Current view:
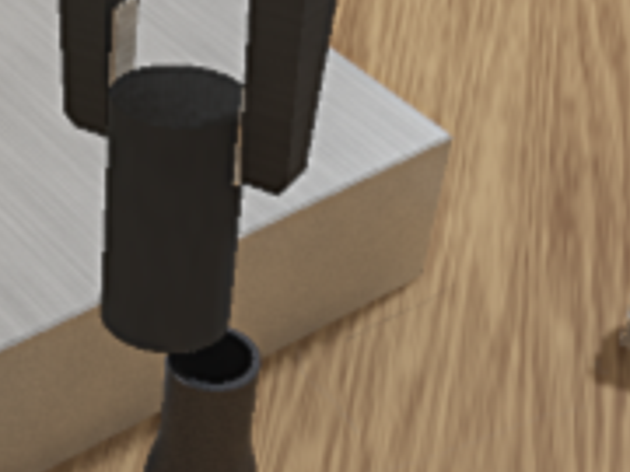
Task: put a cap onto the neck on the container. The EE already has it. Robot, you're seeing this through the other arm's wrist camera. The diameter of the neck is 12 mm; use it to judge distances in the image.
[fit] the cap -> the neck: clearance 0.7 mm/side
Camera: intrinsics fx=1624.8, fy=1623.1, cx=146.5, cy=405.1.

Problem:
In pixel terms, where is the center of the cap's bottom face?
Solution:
(164,317)

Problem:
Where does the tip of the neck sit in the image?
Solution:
(213,356)

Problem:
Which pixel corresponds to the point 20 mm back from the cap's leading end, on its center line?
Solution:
(174,175)

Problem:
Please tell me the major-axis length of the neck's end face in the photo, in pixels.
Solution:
96

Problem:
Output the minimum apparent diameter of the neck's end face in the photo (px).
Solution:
67

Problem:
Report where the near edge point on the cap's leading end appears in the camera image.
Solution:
(160,354)

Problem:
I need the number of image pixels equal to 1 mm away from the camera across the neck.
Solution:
5.6

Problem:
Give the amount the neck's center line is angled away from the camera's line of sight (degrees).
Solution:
46

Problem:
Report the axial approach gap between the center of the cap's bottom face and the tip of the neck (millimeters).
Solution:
2.8

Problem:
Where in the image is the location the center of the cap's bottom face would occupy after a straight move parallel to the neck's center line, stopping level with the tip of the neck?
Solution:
(163,333)

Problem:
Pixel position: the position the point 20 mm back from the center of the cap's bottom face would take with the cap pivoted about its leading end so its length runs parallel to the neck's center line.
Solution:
(174,191)

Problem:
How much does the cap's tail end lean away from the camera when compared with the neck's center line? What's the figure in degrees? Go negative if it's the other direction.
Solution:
9

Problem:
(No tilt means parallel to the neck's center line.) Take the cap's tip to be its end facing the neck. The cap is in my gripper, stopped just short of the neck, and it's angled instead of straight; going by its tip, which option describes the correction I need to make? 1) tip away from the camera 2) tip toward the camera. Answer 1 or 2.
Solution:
1

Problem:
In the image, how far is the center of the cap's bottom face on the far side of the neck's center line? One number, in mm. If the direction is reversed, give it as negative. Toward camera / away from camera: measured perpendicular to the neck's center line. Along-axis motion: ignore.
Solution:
3.2

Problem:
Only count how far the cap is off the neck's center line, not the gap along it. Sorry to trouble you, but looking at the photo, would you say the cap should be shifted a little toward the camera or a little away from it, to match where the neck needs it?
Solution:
toward

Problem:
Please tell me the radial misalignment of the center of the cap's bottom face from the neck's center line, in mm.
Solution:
7.2
